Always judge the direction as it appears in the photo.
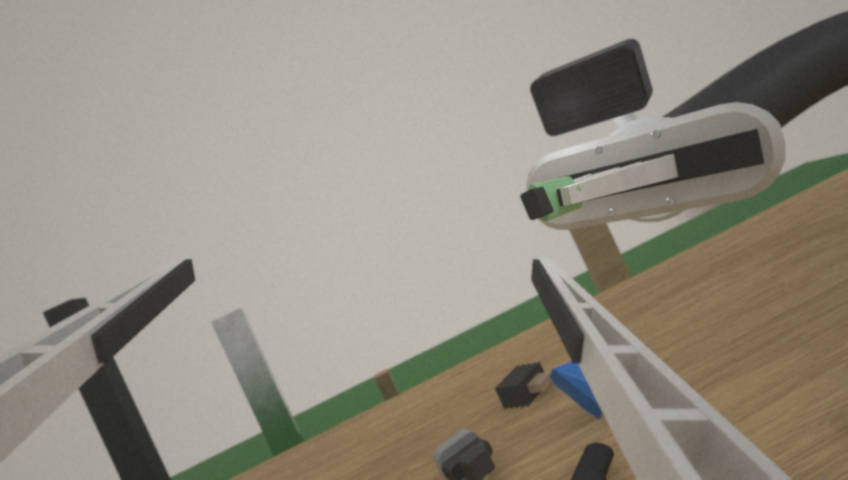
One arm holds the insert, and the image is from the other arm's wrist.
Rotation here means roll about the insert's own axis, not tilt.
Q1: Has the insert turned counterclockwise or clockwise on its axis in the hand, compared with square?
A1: Counterclockwise
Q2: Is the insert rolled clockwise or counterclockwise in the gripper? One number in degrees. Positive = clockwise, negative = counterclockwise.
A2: -11
